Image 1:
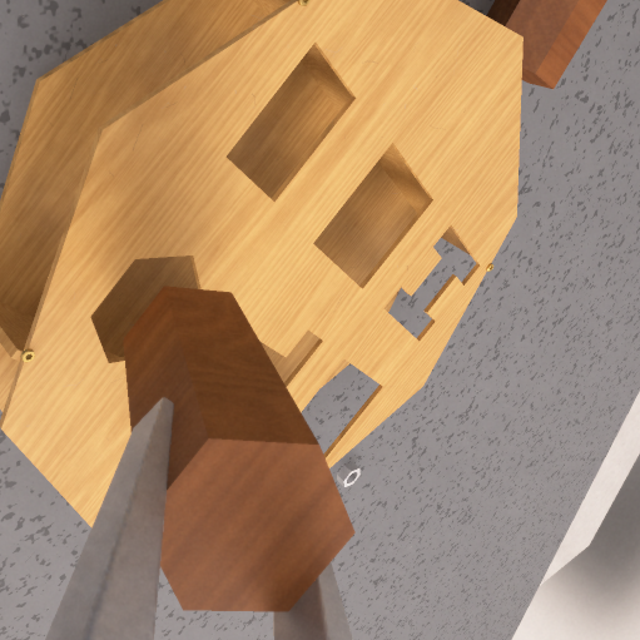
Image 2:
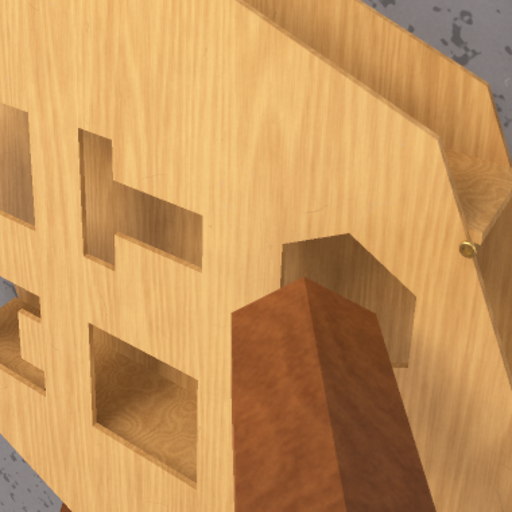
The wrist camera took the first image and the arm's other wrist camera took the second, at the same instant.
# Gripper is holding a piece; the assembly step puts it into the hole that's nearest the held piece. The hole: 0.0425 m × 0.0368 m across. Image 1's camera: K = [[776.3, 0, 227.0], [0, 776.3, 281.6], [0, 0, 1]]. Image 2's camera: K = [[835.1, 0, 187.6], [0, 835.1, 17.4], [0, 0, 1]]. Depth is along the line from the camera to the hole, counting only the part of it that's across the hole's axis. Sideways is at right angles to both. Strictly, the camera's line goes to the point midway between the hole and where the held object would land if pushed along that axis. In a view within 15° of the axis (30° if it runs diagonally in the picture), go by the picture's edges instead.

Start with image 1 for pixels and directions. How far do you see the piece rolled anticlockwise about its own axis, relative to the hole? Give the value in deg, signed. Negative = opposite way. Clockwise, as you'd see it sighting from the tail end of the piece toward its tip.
+3
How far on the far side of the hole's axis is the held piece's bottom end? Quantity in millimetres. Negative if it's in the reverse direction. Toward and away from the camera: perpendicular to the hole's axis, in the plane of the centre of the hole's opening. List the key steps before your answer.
Image 1: tip at [190, 344], hole at [150, 309]
Image 2: tip at [302, 349], hole at [343, 303]
Let g be the gap along the axis, d the offset away from image 1's camera, and s the offset downward in image 1
s ≈ -0.9 mm
In image 1 it looks 15.5 mm out along the axis: 0.74 g + 0.67 d = 15.5
In image 2 it looks -0.7 mm across the axis (right is positive): -0.96 d - 0.28 s = -0.7
Solving: g = 20.0 mm, d = 1.0 mm
Final answer: +1.0
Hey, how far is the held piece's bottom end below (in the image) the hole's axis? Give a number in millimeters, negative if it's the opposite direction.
-0.9
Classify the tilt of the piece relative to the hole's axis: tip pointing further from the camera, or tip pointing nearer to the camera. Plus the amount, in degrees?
32° further
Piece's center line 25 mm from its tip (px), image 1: [201, 377]
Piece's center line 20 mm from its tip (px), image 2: [311, 409]
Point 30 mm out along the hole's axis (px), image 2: [286, 373]
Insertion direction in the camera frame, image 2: [0.58, -0.27, 0.77]
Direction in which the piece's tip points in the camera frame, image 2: [0.03, -0.26, 0.96]
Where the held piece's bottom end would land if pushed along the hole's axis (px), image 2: [339, 304]
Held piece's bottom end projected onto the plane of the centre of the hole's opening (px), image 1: [154, 309]
